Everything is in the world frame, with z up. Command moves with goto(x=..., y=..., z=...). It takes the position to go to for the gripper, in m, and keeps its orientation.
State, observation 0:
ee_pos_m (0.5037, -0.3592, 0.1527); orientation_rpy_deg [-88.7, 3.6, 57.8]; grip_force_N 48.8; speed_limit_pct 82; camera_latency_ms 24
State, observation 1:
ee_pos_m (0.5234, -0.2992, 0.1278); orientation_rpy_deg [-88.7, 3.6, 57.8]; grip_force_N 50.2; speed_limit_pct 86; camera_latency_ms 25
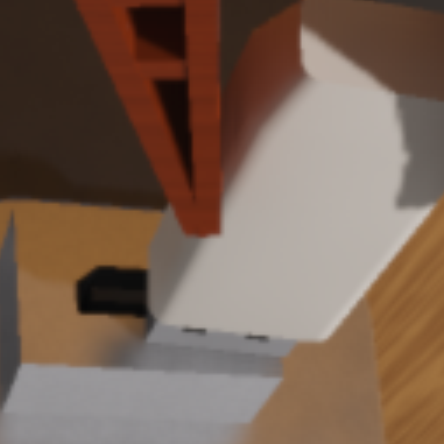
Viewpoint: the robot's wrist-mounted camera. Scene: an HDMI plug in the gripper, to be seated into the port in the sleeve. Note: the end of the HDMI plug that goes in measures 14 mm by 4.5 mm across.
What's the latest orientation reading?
[-88.7, 3.6, 57.8]

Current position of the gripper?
(0.5234, -0.2992, 0.1278)

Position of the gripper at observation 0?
(0.5037, -0.3592, 0.1527)

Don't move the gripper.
goto(x=0.5234, y=-0.2992, z=0.1278)
